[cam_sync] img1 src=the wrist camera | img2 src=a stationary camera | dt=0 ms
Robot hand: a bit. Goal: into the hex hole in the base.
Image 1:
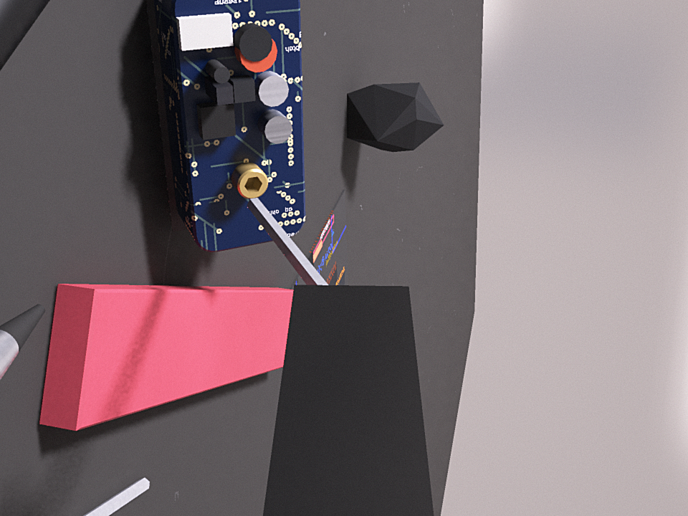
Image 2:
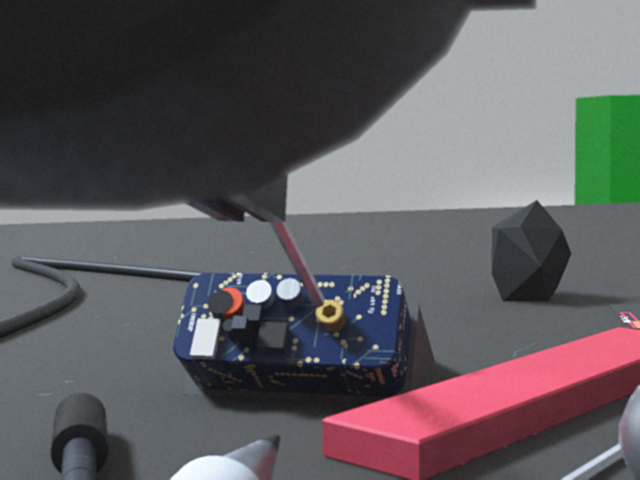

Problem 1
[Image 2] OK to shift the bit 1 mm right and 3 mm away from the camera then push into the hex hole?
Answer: Not yet. Swing the bit's back end 3 degrees right, pivoting on its tip. Then make that move, and push it straight in.
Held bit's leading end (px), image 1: [253, 204]
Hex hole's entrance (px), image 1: [253, 184]
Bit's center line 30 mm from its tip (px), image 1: [301, 264]
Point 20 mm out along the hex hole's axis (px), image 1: [285, 221]
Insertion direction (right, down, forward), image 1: [-0.40, -0.43, 0.81]
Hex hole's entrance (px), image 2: [329, 311]
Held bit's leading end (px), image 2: [319, 302]
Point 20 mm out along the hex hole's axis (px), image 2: [313, 269]
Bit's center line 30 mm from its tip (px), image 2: [286, 238]
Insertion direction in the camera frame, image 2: [0.20, 0.54, 0.82]
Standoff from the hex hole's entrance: 10 mm
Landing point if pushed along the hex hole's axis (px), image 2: [327, 322]
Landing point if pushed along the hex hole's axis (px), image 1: [239, 186]
